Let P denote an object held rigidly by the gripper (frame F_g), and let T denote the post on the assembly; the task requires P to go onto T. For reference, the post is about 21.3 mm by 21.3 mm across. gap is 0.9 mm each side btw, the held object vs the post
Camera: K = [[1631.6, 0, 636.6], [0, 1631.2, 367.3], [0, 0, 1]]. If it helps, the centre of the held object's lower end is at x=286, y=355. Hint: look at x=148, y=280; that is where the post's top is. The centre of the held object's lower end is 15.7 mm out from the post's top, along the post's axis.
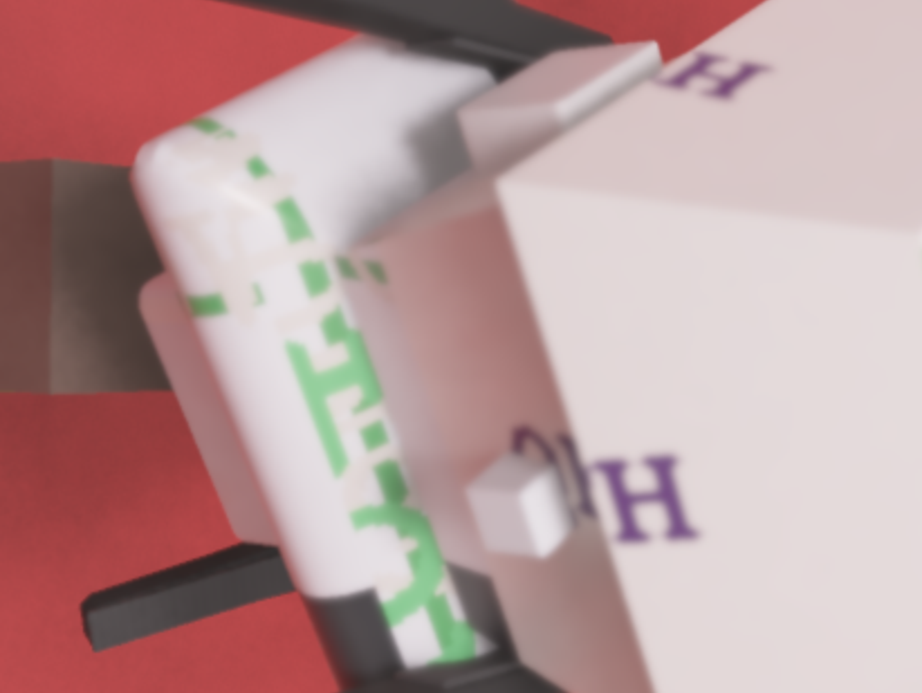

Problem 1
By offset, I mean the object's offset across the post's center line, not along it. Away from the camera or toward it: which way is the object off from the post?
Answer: away

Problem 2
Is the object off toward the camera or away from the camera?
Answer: away from the camera

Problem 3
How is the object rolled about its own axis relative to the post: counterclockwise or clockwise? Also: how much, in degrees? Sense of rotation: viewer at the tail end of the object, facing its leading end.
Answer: counterclockwise, 27.5 deg

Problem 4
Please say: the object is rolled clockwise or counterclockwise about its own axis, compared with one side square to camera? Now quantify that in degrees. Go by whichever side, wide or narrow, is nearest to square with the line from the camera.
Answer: counterclockwise, 29.0 deg

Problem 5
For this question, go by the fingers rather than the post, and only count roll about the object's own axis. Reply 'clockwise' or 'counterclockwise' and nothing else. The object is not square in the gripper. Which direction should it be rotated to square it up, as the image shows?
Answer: clockwise

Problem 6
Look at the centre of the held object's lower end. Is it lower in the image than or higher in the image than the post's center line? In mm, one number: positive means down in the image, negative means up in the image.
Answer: 7

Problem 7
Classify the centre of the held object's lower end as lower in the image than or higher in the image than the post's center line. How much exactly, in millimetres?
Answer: lower, 7 mm

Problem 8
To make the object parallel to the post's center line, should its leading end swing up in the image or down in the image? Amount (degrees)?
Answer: up, 0.4 deg

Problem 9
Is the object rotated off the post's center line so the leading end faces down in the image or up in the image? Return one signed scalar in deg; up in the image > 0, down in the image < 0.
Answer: -0.4
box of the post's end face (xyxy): [50, 157, 237, 394]
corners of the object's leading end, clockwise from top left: x=130, y=291, x=332, y=172, x=416, y=409, x=239, y=549
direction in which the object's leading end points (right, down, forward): [-0.81, -0.02, 0.58]
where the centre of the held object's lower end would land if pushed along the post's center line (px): x=176, y=351
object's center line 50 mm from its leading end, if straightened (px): x=752, y=373
